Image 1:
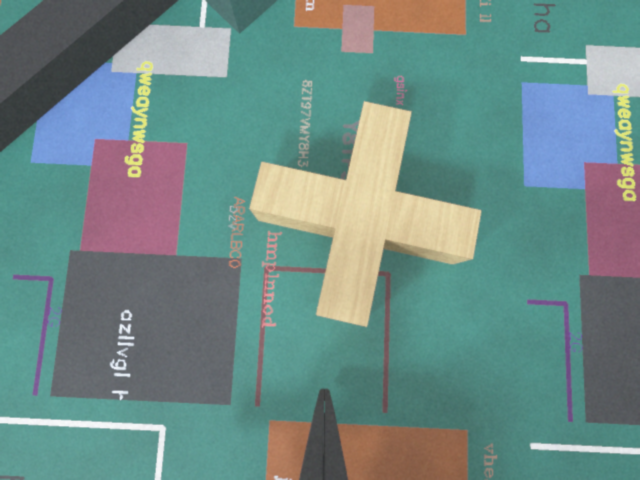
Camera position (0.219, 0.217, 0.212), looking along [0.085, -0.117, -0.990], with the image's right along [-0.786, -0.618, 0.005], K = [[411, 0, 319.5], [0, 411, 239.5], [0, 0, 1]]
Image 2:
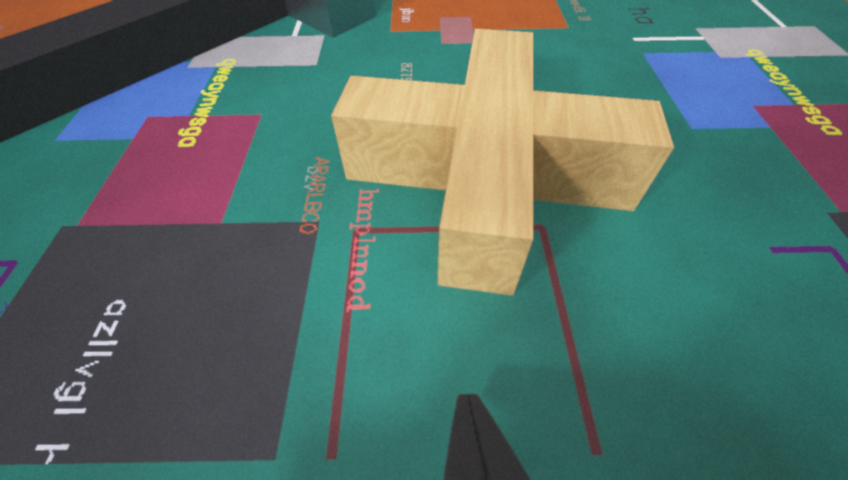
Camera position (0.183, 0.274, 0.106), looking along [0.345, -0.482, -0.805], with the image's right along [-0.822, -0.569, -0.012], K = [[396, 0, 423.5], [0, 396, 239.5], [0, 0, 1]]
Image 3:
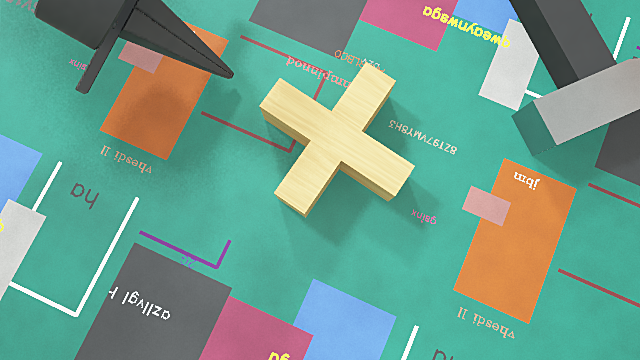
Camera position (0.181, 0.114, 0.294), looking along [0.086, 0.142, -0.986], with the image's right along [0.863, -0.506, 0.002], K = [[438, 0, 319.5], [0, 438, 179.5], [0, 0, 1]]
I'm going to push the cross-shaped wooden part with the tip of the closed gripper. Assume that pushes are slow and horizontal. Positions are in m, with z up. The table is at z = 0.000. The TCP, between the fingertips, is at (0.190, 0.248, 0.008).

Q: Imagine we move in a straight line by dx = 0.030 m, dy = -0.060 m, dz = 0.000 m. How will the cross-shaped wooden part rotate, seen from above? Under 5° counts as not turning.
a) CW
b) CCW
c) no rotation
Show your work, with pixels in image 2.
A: The push goes from (467, 401) to (482, 194).
In image 2, it goes mostly up.
The center of mass is at (491, 143). Projected to the push's height, it's at (489, 157).
The push's line passes through the center of mass.
Pushing up, through the center of mass, slides it with almost no turn.
Answer: c
